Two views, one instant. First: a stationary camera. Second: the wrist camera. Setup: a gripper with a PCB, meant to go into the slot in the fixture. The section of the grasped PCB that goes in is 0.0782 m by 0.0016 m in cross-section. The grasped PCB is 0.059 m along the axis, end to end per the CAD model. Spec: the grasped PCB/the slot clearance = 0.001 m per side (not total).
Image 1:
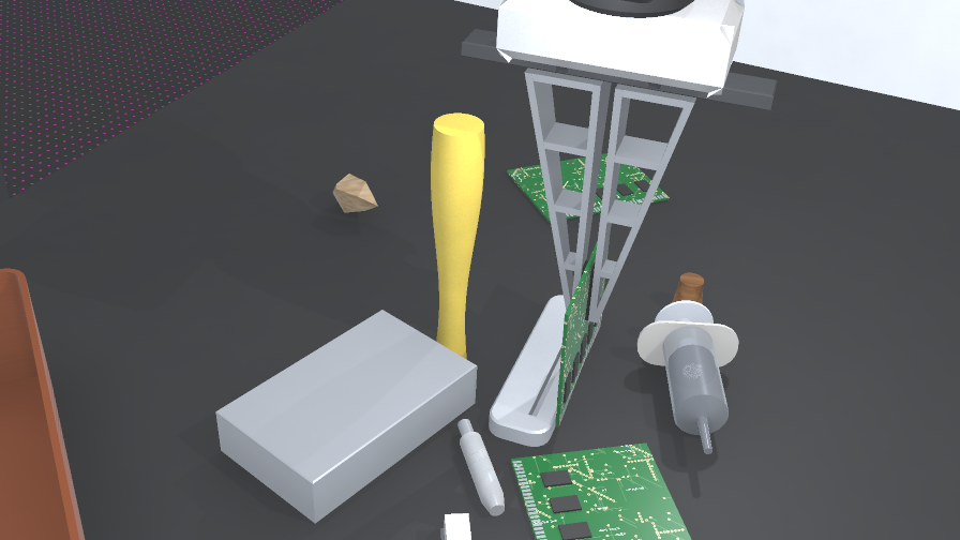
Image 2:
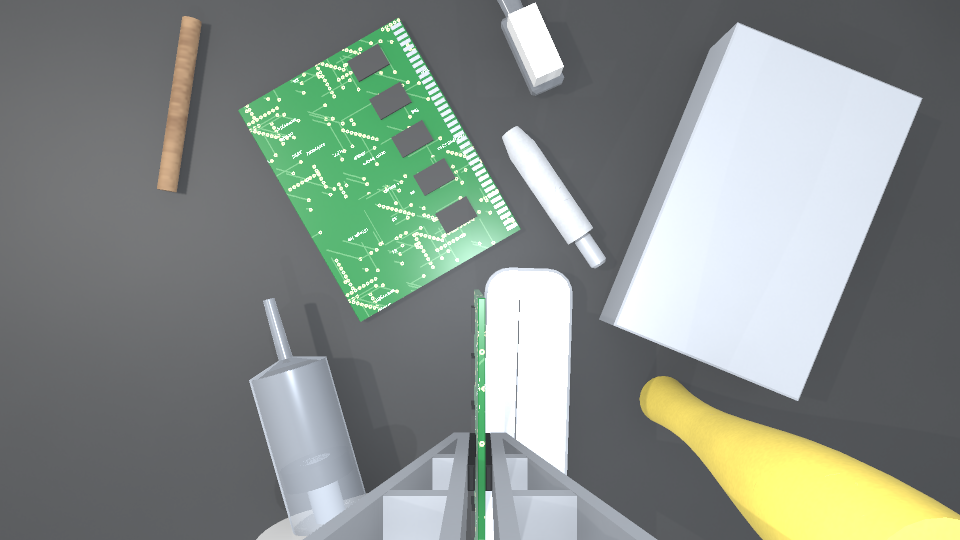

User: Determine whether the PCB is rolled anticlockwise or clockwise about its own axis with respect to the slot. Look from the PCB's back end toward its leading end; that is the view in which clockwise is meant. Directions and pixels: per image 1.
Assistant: Anticlockwise
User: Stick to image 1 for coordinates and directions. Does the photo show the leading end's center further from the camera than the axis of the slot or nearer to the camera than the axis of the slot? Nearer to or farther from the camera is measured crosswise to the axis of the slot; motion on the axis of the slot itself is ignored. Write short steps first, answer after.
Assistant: Image 1: leading end at (579, 370), slot at (559, 360)
Image 2: leading end at (476, 415), slot at (510, 428)
Let g be the gap along the axis, d the offset away from image 1's camera, and s the offset to the right in image 1
s ≈ 9.6 mm
In image 1 it looks -3.7 mm out along the axis: 0.77 g + 0.64 d - 0.01 s = -3.7
In image 2 it looks -5.8 mm out along the axis: 0.25 g + 0.97 d - 0.01 s = -5.8
Solving: g = 0.3 mm, d = -5.9 mm
Final answer: Nearer
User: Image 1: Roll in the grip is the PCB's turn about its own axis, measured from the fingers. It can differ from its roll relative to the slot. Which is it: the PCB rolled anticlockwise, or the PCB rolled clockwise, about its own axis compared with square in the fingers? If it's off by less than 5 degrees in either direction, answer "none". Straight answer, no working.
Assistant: none
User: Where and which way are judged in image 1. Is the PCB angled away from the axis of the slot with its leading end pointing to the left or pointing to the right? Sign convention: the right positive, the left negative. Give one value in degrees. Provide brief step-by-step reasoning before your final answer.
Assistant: Leading end at (579, 370)
50 mm back along its center line: (588, 280)
If it were straight, that would be at (590, 280)
The difference has a component of 2.9 px to the left
At about 2.37 px/mm, that's 2.9 / 2.37 = 1.2 mm
Its back end leans asin(1.2 / 50) = 1° that way, so its leading end points to the right
Final answer: 1
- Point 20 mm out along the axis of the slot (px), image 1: (563, 325)
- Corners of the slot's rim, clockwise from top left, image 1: (579, 310), (586, 312), (536, 416), (528, 414)
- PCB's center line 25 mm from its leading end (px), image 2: (478, 437)
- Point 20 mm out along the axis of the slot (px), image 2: (513, 447)
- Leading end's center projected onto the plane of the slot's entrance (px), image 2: (476, 415)
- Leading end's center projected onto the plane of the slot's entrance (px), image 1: (579, 370)
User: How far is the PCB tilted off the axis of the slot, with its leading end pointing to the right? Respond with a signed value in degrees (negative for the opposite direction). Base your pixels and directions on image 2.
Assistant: -1
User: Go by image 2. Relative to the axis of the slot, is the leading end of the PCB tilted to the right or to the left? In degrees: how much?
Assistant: 1 degree left
